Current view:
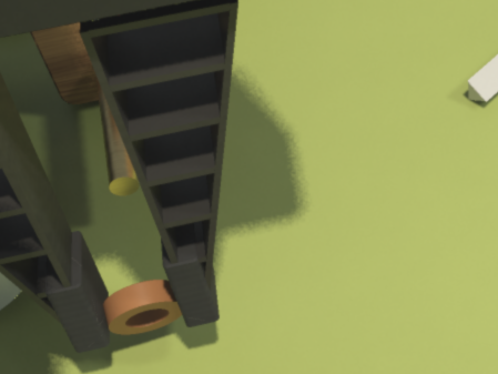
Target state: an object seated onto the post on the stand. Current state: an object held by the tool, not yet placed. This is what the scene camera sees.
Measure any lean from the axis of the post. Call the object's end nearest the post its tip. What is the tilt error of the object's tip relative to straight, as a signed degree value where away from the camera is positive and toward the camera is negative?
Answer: -13.8°
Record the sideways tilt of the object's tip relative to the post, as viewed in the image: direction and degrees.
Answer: Left, 6.6°
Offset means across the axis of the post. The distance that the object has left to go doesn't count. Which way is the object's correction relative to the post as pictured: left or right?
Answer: Left
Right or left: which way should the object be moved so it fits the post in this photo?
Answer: left
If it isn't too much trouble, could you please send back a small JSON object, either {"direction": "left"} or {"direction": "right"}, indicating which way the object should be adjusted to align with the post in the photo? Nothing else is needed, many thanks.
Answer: {"direction": "left"}
